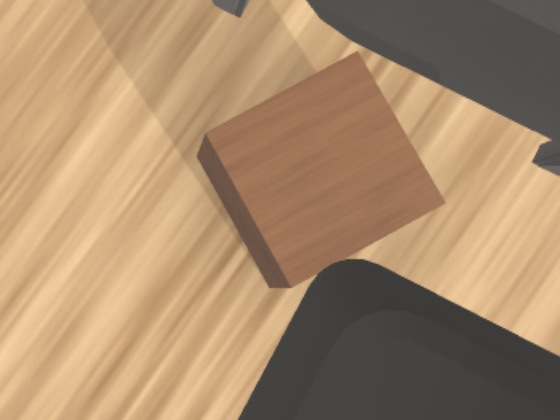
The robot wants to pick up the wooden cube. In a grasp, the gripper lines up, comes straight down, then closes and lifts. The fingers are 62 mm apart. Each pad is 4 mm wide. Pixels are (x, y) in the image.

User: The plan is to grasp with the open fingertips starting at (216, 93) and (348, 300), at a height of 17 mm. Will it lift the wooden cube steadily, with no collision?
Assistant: Yes.
